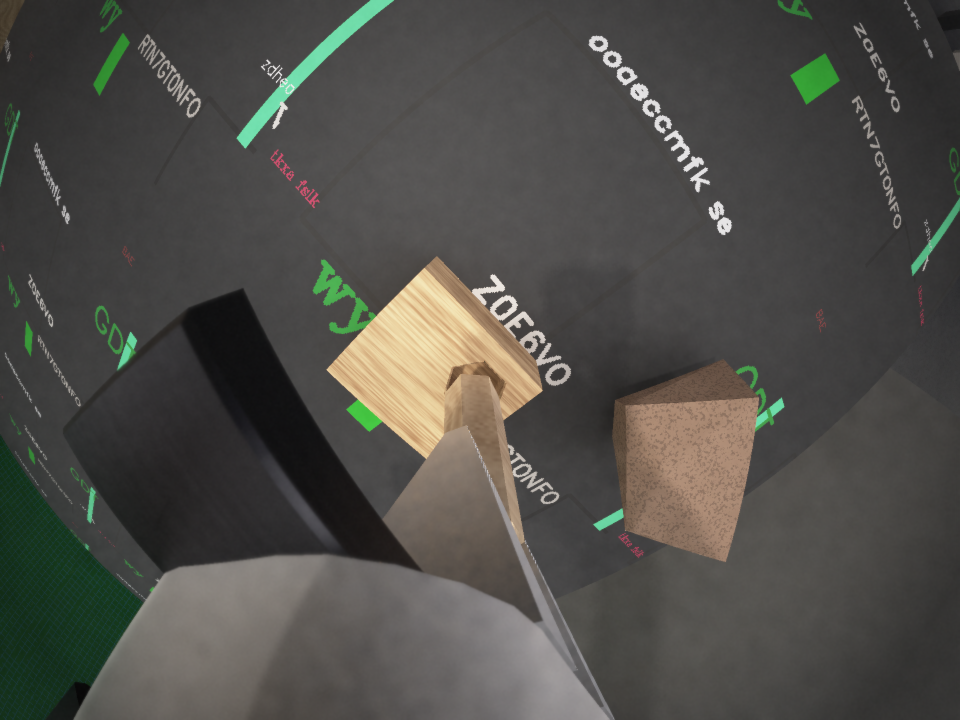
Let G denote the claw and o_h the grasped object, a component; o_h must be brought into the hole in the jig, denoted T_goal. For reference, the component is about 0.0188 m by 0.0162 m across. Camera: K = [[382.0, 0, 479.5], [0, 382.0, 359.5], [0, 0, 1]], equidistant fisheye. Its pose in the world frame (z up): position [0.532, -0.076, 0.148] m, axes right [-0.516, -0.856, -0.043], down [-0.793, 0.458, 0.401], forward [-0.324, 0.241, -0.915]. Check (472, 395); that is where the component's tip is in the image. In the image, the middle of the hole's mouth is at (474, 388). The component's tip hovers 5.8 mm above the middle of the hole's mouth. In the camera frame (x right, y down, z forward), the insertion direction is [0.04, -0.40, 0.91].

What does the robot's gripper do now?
Tilt the component's rear end 6.4 degrees left and 4.0 degrees to the near side, pivoting on its tip. Turn it 19.7 degrees counterclockwise, as seen from its rear end. Then guide it straight in.

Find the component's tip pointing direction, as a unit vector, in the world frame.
[0.12, 0.05, -0.99]

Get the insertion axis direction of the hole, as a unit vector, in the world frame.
[0.00, 0.00, -1.00]

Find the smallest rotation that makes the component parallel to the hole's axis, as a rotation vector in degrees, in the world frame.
[-3, 7, 0]

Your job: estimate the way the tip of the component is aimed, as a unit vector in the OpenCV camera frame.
[-0.06, -0.47, 0.88]

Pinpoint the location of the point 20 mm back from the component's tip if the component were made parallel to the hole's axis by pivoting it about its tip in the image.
(468, 427)

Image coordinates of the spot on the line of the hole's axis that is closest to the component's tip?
(473, 396)
